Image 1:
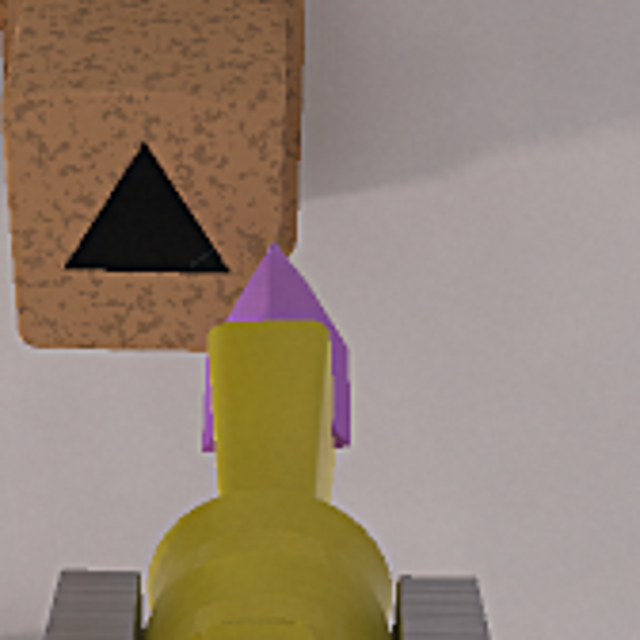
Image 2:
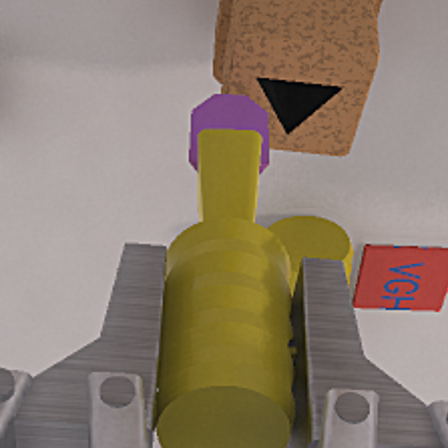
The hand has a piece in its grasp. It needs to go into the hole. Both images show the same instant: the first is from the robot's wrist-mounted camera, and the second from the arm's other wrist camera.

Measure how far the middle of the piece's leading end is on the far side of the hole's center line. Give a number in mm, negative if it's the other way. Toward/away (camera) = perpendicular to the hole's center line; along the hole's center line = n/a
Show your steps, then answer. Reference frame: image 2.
Image 2: tip at [229, 101], hole at [295, 100]
Image 1: tip at [275, 268], hole at [146, 229]
Let g be the gap along the axis, d the offset away from image 2's camera, and s the offset to the right in image 2
s ≈ -12.4 mm
In image 2 it looks 0.0 mm out along the axis: 0.7 g + 0.71 d + 0.03 s = 0.0
In image 1 it looks 2.4 mm out along the axis: 0.54 g - 0.82 d + 0.19 s = 2.4
Solving: g = 3.8 mm, d = -3.3 mm
Answer: -3.3

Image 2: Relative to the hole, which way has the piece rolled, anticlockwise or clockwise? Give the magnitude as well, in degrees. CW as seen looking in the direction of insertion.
5° anticlockwise

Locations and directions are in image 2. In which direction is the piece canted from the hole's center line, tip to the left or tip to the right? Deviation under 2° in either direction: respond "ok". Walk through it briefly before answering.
Tip at [229, 101]
50 mm back along its center line: [226, 308]
If it were straight, that would be at [219, 326]
The difference has a component of 6.9 px to the right
At about 6.41 px/mm, that's 6.9 / 6.41 = 1.1 mm
Its tail end leans asin(1.1 / 50) = 1° that way, so its tip points to the left
Answer: ok

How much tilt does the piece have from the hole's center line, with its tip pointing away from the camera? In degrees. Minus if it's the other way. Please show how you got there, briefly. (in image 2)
If it were straight, the piece would be seen about 45° from end-on
It's seen about 39° from end-on
Its tail end leans 45 - 39 = 6° nearer to the camera, so its tip points further from the camera
Answer: 6

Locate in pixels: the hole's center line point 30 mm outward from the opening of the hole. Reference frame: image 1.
[130, 418]

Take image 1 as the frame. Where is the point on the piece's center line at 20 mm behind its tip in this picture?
[273, 410]

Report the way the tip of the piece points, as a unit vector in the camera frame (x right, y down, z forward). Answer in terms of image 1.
[0.00, -0.75, 0.66]

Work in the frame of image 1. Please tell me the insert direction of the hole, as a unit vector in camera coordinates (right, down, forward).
[-0.01, -0.68, 0.73]

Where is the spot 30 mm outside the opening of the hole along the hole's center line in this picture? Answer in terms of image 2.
[296, 223]

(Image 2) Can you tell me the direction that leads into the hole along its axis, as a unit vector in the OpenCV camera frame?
[0.02, -0.81, 0.59]

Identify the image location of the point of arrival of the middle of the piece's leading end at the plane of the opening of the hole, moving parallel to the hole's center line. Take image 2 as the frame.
[230, 87]

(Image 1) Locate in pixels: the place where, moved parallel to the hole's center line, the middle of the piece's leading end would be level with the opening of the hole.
[275, 247]
